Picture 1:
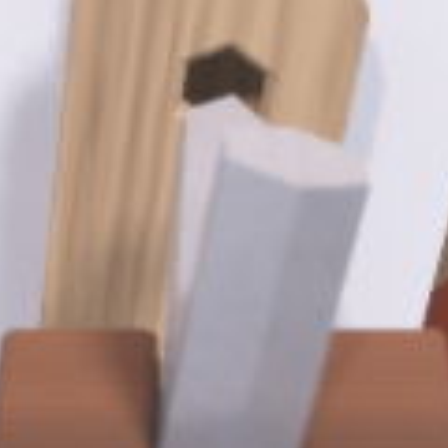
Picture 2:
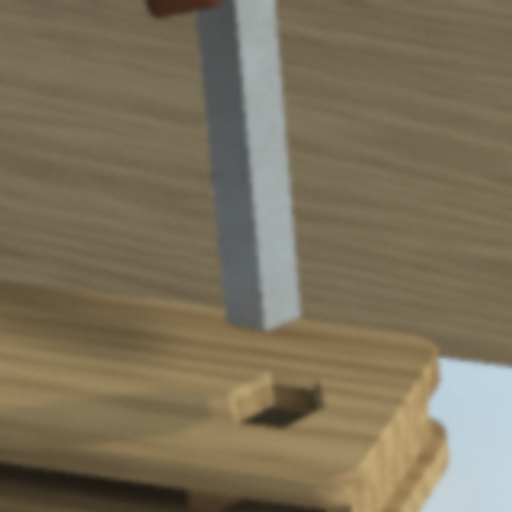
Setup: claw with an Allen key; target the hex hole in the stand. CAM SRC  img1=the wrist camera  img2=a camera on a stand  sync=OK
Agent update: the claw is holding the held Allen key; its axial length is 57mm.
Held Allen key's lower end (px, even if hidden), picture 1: (223, 137)
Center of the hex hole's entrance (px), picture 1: (223, 94)
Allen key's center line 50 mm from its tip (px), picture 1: (227, 417)
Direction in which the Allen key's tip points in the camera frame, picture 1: [-0.01, -0.43, 0.90]
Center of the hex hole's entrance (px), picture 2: (276, 400)
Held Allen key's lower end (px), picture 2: (262, 312)
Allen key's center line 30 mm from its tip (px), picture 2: (239, 60)
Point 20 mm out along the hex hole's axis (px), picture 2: (253, 240)
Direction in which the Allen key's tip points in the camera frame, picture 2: [0.00, 0.76, 0.66]
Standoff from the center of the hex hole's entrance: 11.1 mm
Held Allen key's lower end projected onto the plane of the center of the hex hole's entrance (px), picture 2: (274, 400)
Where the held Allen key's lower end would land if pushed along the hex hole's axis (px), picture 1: (223, 95)
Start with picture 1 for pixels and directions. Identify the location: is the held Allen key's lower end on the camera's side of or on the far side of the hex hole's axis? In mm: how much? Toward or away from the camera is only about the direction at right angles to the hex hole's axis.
Far side, 0.2 mm
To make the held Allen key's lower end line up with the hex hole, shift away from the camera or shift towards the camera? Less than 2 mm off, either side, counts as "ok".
ok
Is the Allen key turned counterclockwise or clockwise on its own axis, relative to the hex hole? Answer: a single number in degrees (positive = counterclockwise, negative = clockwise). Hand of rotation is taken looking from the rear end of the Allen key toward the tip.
-2.8
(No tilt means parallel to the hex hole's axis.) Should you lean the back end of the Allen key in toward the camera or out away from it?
away
